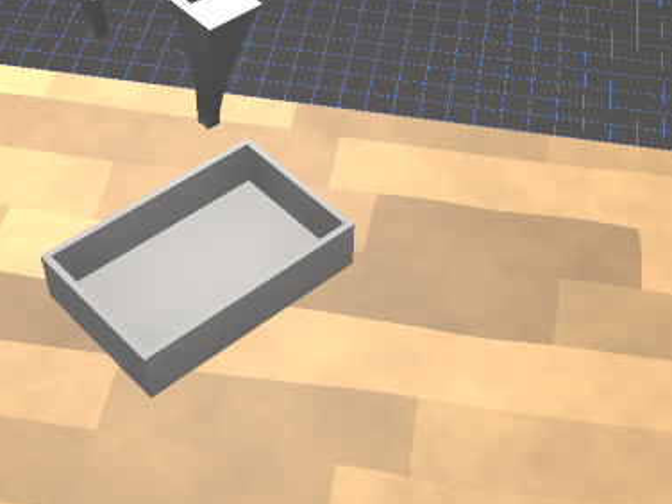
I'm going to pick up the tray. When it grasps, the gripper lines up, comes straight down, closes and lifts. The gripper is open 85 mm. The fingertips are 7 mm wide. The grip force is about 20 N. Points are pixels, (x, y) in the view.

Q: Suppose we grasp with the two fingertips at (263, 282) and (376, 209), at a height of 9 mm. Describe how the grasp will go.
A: It's held firmly, and lifts cleanly.
